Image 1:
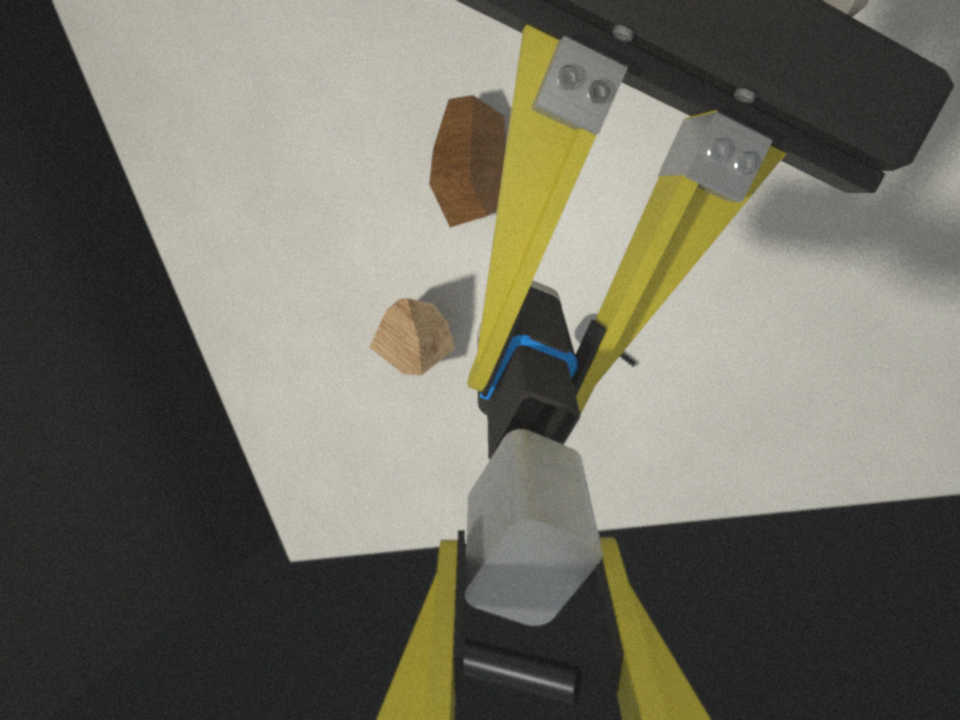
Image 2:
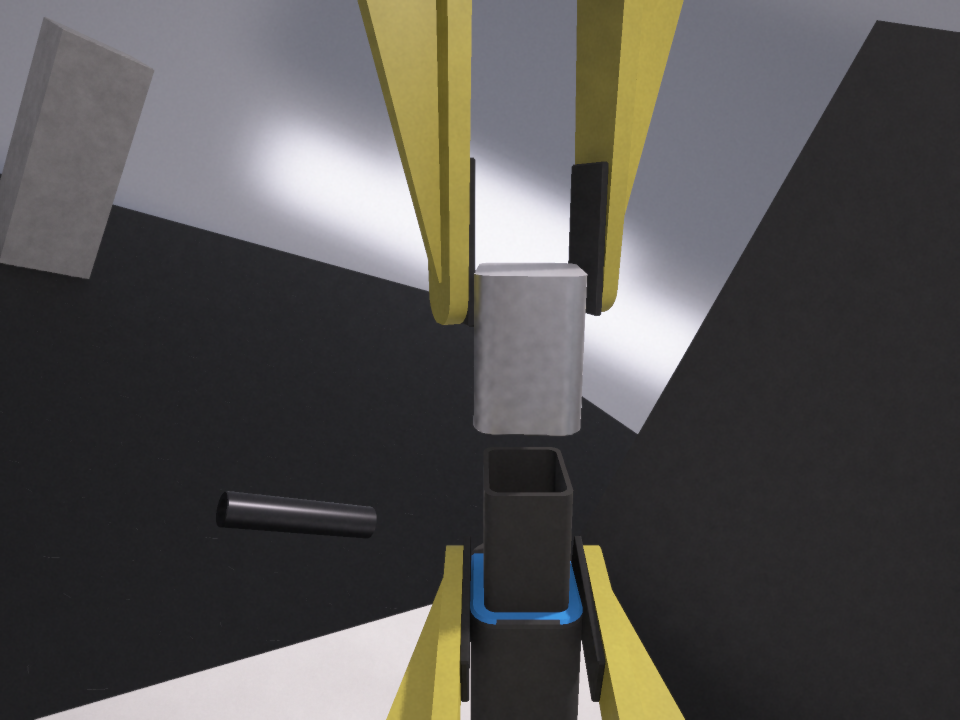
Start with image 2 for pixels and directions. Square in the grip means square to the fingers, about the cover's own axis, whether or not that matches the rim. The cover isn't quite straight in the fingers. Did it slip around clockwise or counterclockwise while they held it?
It slipped around clockwise, 26.9 degrees.

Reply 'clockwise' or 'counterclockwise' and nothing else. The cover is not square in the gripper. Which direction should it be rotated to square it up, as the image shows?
counterclockwise

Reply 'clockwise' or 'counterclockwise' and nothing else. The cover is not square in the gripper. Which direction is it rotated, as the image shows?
clockwise

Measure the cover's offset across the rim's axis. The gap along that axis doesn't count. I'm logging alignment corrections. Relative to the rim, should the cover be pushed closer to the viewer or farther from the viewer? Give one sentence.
It should be pushed closer to the viewer.

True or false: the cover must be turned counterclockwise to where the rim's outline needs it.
True
